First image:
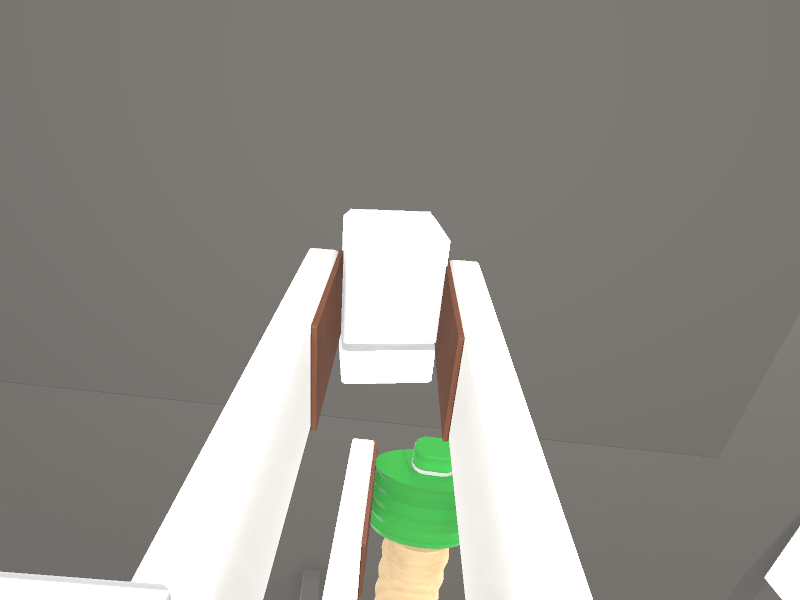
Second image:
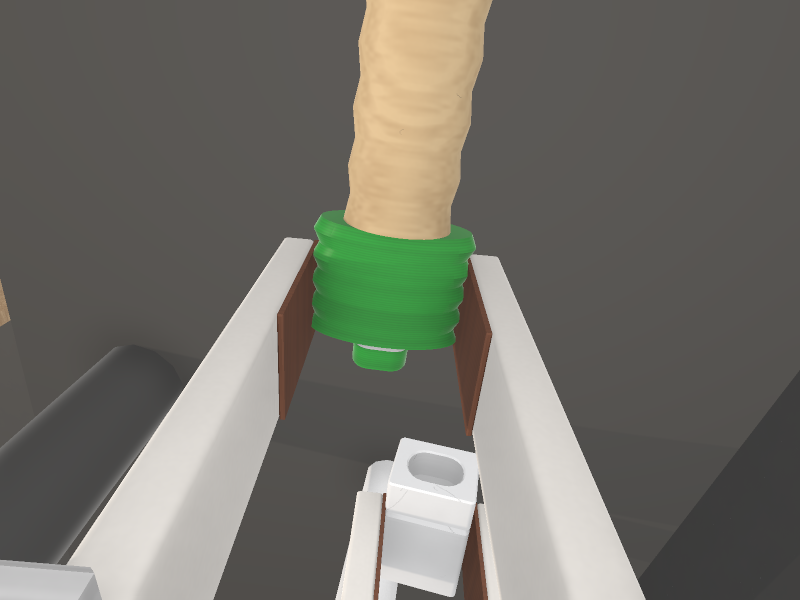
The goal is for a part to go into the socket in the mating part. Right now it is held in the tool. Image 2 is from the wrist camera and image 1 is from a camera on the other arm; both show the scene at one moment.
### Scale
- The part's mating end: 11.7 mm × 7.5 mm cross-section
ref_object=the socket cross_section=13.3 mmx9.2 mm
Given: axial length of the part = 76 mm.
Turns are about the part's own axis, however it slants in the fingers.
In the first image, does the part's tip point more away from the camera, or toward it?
Toward
